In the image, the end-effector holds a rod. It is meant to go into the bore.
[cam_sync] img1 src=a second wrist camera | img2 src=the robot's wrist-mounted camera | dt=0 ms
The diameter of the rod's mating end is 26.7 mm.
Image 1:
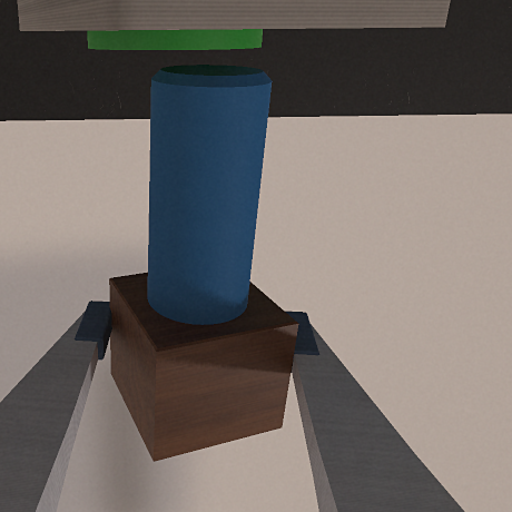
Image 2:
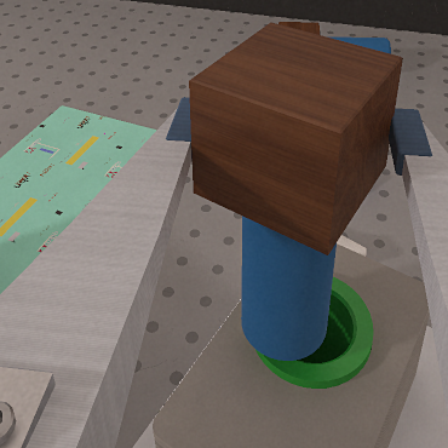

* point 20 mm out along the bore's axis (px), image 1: (171, 134)
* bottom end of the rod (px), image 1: (211, 69)
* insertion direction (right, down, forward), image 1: [-0.01, -0.92, -0.39]
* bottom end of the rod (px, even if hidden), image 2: (283, 324)
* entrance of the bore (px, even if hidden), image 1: (173, 47)
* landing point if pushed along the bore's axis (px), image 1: (212, 47)
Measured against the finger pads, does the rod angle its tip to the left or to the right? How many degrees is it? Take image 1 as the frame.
1° right
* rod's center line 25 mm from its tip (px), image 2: (287, 268)
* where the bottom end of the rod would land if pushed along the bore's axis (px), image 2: (283, 334)
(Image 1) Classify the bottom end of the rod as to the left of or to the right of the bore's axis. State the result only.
right
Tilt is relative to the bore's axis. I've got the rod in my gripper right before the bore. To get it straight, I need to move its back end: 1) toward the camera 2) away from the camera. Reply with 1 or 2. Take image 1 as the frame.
1
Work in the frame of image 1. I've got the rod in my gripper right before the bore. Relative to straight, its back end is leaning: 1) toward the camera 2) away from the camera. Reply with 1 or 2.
2
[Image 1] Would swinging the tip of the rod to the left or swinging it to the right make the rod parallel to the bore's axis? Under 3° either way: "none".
none
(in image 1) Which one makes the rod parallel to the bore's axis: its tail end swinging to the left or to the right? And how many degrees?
1° right
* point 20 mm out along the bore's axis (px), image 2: (314, 279)
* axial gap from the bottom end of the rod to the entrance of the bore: 4.5 mm
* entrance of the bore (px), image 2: (311, 321)
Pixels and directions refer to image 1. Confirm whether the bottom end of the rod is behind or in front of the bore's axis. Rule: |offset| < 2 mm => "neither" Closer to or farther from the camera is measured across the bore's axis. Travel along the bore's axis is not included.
in front
